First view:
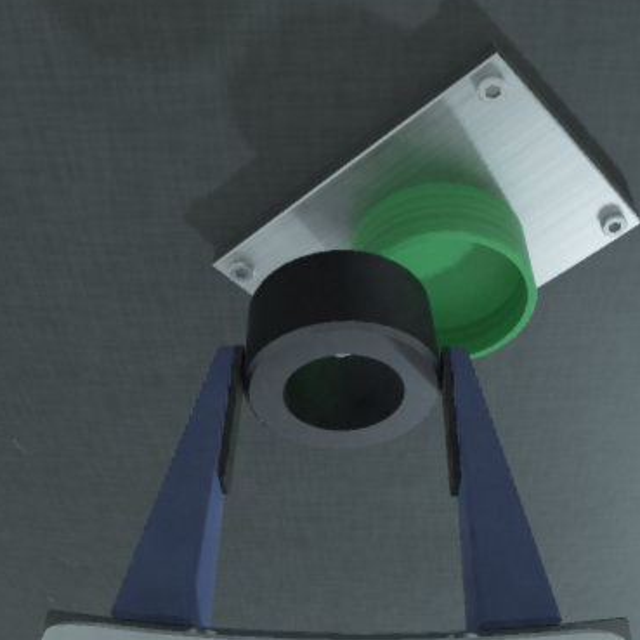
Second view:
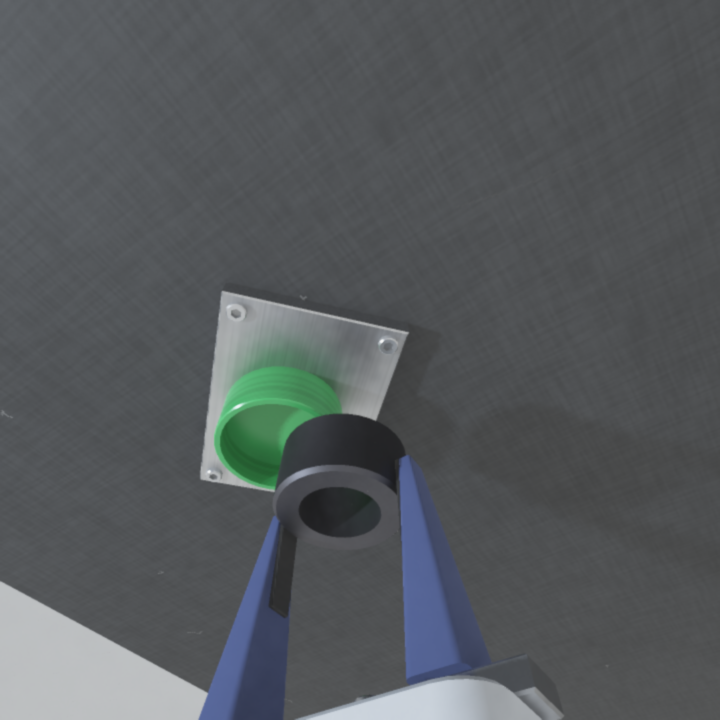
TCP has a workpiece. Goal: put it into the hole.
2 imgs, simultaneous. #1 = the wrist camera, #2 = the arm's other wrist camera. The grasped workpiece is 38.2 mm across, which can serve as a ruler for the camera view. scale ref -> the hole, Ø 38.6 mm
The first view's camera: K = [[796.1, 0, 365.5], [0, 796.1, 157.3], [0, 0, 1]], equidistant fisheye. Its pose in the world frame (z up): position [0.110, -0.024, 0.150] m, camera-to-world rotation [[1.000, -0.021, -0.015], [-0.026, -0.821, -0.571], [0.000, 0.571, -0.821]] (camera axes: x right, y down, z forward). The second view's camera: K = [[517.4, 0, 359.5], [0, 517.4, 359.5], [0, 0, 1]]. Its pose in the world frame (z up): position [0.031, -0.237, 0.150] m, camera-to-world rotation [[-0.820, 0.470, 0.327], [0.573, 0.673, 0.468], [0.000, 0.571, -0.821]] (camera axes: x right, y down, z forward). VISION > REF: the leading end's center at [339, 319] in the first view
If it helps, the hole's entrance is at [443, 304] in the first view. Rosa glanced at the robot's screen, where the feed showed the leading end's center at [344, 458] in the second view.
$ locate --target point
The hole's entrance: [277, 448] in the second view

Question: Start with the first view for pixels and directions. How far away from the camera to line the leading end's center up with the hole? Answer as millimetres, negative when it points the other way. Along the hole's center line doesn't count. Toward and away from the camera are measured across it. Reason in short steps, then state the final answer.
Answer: The first view: leading end at [339, 319], hole at [443, 304]
The second view: leading end at [344, 458], hole at [277, 448]
Let g be the gap along the axis, d the offset away from the first view's camera, and s the offset to the right in the first view
s ≈ -22.4 mm
In the first view it looks 0.9 mm out along the axis: 0.72 g + 0.7 d + 0.06 s = 0.9
In the second view it looks -0.2 mm out along the axis: 0.71 g - 0.46 d + 0.53 s = -0.2
Solving: g = 11.1 mm, d = -8.2 mm
Answer: +8.2
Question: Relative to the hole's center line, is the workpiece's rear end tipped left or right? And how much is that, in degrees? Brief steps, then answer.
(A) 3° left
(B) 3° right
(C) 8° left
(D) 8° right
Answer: Leading end at [339, 319]
20 mm back along its center line: [343, 393]
If it were straight, that would be at [337, 394]
The difference has a component of 6.5 px right
At about 5.26 px/mm, that's 6.5 / 5.26 = 1.2 mm
Its rear end leans asin(1.2 / 20) = 3° that way, so its leading end points left
Answer: B
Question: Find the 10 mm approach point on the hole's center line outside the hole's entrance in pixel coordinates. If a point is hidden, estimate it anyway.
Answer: [446, 337]
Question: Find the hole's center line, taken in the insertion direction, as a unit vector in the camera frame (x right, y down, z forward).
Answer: [0.00, -0.57, 0.82]
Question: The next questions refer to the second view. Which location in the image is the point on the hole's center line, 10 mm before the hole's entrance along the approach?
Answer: [273, 470]
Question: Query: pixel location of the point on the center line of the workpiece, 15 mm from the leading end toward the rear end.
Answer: [341, 497]
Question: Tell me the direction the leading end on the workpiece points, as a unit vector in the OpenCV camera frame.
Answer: [0.04, -0.61, 0.79]
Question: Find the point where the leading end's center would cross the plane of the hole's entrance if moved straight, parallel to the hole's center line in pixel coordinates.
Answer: [345, 433]
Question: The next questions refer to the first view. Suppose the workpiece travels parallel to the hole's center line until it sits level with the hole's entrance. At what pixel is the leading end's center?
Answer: [341, 282]
